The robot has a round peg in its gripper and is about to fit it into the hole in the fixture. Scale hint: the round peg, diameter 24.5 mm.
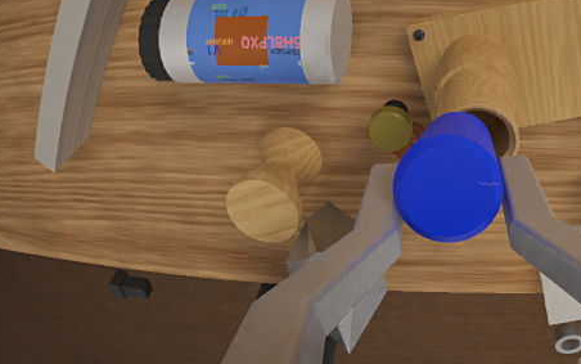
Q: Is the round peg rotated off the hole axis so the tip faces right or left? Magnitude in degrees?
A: right, 1 degree

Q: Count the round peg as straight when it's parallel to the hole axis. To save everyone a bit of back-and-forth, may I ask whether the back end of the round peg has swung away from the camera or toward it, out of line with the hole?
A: Toward

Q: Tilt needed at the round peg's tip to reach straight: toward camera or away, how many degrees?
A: Toward, 23°

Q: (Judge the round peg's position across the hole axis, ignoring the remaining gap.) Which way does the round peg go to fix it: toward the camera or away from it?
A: Away from the camera, 2.1 mm.
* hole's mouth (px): [476, 142]
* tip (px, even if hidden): [457, 145]
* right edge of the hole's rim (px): [510, 143]
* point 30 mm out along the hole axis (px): [477, 191]
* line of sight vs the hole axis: 31 degrees
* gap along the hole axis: 5.5 mm
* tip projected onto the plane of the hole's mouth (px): [457, 137]
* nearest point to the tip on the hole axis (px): [476, 150]
